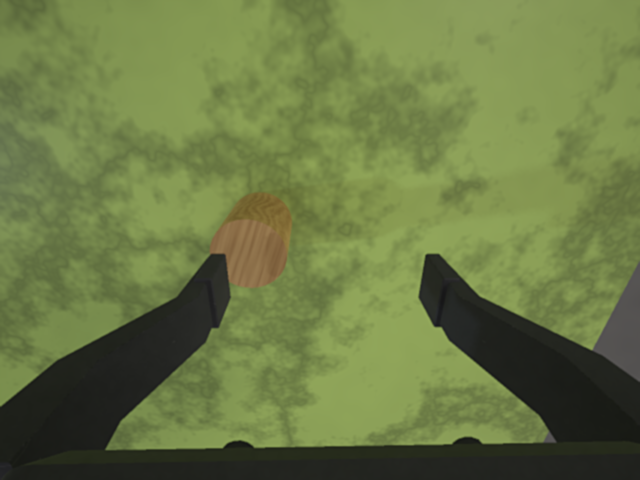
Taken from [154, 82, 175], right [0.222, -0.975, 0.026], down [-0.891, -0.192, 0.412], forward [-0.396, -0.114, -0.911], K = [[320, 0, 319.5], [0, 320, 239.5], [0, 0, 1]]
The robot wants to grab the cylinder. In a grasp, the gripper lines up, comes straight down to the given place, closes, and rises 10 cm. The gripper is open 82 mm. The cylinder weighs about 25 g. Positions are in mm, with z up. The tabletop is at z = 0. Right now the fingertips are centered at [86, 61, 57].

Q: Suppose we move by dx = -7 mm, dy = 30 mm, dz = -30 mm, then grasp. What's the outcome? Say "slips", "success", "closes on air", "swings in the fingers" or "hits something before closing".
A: success

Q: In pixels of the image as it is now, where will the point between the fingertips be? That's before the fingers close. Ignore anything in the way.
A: [262, 248]

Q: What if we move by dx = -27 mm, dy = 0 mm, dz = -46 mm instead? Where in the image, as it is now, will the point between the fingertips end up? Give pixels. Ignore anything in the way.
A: [312, 274]
